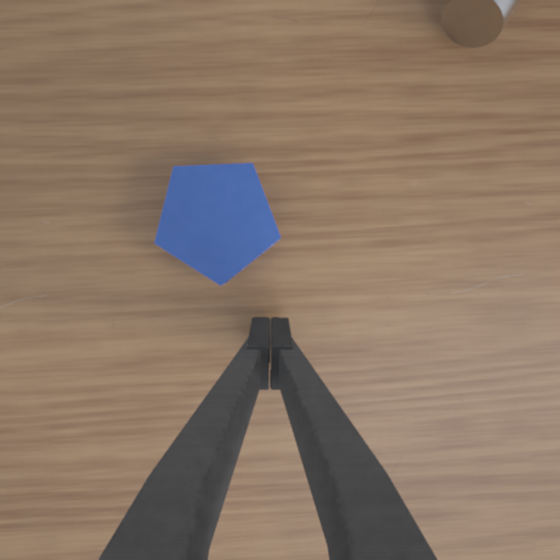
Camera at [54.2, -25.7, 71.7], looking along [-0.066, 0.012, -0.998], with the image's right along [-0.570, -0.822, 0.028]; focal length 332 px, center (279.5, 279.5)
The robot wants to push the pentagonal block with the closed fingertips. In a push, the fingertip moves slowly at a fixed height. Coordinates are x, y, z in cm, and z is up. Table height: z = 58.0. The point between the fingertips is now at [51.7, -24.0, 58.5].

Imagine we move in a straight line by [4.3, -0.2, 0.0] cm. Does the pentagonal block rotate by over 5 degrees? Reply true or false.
true
